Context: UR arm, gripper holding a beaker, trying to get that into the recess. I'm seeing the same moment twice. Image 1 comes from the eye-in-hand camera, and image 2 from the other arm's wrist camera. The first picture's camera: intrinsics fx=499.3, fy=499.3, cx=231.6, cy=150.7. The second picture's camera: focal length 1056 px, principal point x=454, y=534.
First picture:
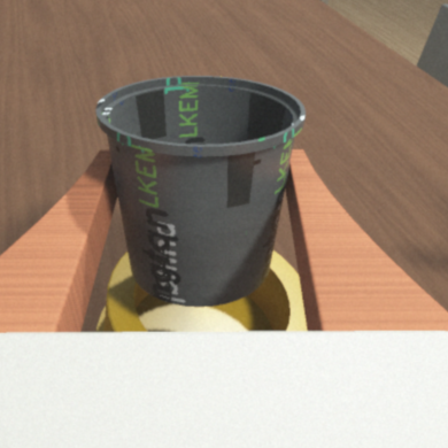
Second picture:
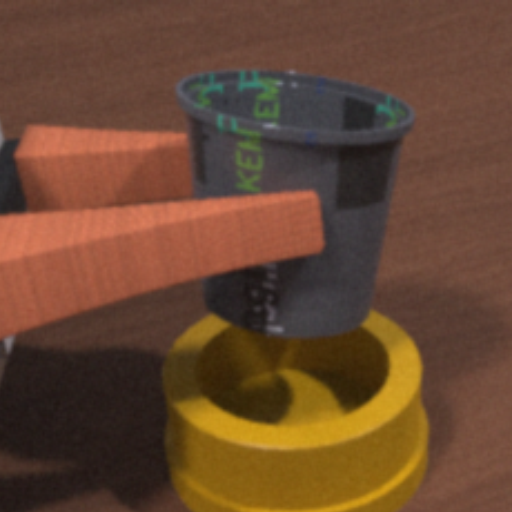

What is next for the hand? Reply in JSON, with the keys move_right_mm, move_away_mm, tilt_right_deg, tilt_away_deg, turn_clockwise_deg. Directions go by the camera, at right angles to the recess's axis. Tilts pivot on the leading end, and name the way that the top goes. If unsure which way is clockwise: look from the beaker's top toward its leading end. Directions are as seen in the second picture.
{"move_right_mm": 0.2, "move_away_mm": -5.6, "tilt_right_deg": -7, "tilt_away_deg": -10, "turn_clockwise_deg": 0}
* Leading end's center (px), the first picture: x=200, y=258
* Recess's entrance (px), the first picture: x=213, y=294
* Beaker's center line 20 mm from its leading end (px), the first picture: x=201, y=191
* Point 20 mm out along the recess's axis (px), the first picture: x=227, y=240
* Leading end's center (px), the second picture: x=287, y=302
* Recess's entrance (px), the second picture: x=293, y=364
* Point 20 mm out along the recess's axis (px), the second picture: x=287, y=286
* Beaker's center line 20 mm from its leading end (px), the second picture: x=292, y=211
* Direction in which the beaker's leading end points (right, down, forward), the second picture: [-0.13, 0.82, 0.56]
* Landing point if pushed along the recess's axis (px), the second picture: x=291, y=350
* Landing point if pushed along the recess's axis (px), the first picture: x=193, y=291

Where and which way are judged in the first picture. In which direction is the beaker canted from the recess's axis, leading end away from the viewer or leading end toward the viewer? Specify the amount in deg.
6.0° toward
